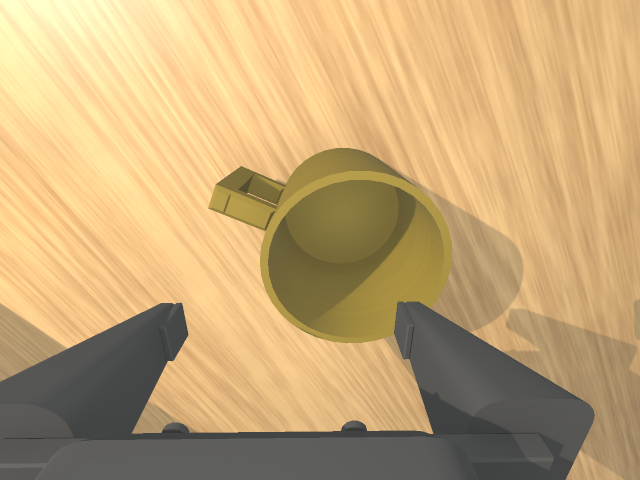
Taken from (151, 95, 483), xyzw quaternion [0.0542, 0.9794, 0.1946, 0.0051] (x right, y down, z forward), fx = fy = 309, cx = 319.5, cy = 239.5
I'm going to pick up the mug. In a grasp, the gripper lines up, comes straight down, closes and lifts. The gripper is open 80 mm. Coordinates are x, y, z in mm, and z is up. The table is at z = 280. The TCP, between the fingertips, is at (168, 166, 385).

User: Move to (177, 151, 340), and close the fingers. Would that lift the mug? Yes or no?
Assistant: Yes

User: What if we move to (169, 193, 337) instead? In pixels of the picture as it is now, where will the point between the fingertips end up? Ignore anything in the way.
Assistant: (303, 304)

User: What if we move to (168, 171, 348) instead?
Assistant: (298, 280)

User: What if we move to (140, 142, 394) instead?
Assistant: (364, 265)

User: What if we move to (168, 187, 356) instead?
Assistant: (303, 315)

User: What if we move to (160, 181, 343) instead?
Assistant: (316, 290)

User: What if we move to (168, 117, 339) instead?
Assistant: (283, 168)

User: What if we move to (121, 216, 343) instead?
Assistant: (392, 337)

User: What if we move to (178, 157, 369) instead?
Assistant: (269, 279)
